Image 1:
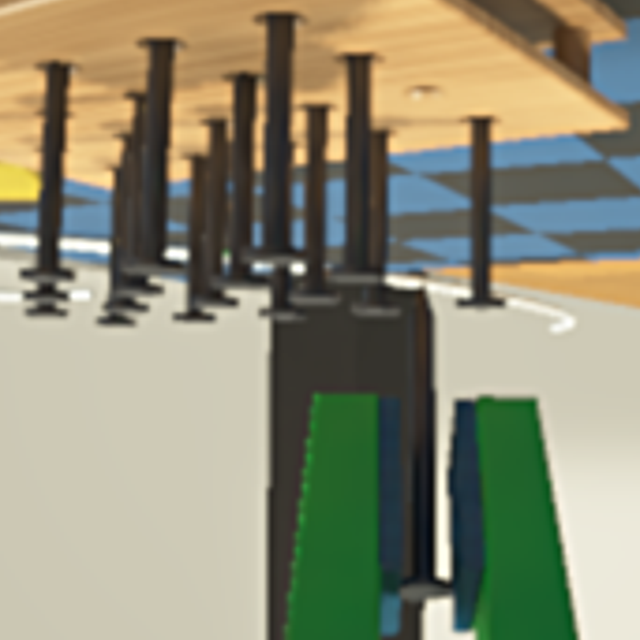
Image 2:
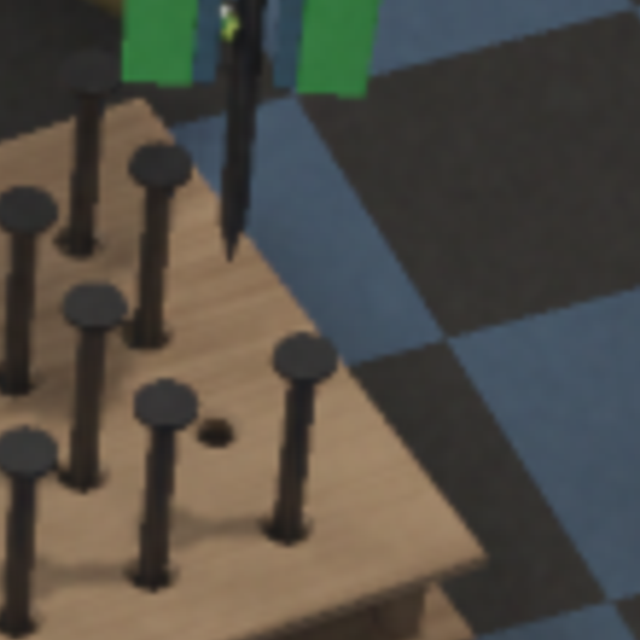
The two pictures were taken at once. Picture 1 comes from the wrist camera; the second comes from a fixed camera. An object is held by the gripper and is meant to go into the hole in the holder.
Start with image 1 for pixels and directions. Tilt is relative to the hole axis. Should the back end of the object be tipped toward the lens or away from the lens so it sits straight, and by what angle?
Away from the lens, 21°
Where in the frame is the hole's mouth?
(425, 92)
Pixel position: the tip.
(422, 283)
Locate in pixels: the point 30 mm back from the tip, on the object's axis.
(424, 544)
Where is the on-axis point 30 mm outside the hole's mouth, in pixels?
(424, 354)
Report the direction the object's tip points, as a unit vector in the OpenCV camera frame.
[0.01, -0.90, 0.43]
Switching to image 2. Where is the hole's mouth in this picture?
(216, 428)
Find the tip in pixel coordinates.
(229, 261)
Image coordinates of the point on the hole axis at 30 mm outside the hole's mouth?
(237, 206)
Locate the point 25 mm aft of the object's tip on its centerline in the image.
(250, 14)
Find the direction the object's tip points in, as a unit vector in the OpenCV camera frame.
[0.01, 0.88, 0.48]
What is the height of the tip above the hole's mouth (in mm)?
22.1 mm
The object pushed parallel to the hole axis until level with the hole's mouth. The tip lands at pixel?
(214, 423)
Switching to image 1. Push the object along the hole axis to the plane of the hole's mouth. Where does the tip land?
(423, 90)
